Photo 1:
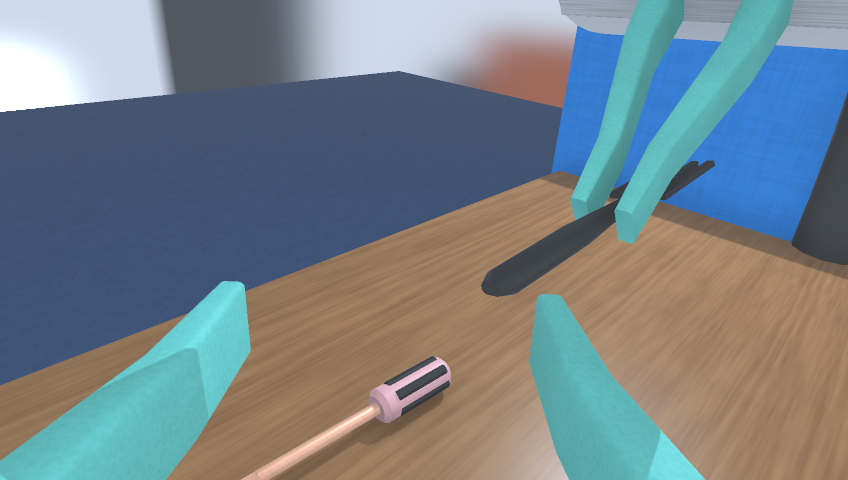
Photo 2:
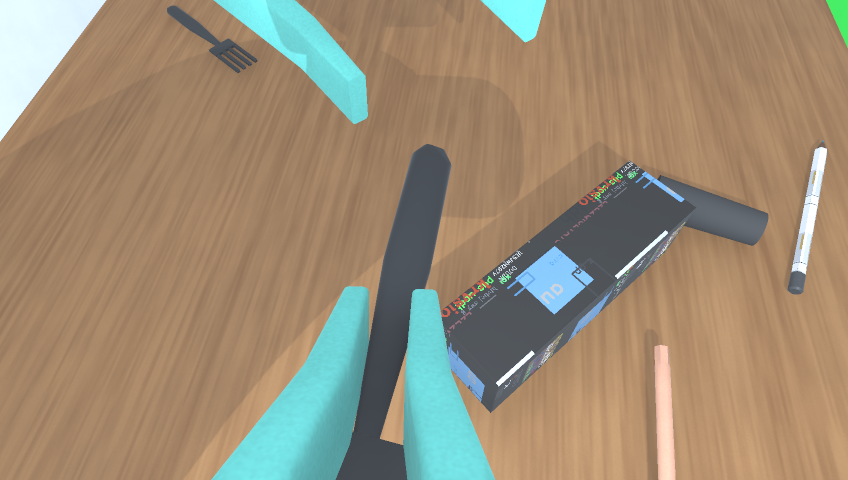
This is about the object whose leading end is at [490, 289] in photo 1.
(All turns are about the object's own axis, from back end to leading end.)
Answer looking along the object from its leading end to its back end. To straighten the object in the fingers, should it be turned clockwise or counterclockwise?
clockwise
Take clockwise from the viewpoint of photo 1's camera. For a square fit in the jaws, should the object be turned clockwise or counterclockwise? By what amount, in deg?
clockwise, 15.9°
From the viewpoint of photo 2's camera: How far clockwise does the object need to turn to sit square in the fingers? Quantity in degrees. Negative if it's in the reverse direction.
-15.9
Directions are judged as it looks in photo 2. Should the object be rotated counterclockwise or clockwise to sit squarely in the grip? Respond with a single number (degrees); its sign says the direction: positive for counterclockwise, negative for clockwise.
15.9
